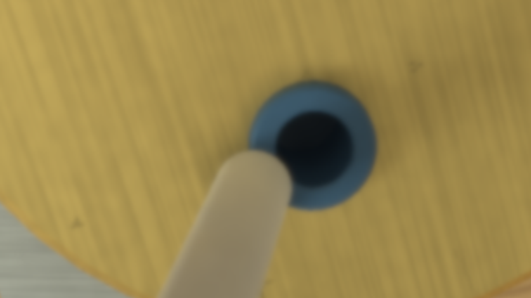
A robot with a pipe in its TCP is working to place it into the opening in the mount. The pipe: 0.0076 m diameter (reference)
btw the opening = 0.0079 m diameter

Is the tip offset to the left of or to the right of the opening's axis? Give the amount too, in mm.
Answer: 6.9 mm left
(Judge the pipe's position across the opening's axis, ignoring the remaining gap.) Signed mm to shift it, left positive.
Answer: -6.9 mm
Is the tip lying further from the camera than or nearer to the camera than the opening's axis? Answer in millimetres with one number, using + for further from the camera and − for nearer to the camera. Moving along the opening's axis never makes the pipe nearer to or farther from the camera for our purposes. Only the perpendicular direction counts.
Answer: 1.6
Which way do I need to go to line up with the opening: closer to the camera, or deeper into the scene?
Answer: Closer to the camera.
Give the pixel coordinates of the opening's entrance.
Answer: (314, 150)
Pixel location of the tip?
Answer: (253, 187)
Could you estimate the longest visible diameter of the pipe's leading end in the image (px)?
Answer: 75
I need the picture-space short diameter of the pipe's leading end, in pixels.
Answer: 72
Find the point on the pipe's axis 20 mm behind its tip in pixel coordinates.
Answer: (230, 246)
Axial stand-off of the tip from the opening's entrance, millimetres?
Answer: Unclear when looking along the axis: probably 0 to 15 mm. A look from the side would help.
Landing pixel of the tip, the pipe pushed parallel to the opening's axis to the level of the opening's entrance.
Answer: (253, 185)
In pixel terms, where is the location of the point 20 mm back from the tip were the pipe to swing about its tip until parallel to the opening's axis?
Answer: (266, 246)
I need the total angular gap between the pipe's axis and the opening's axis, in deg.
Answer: 9.4
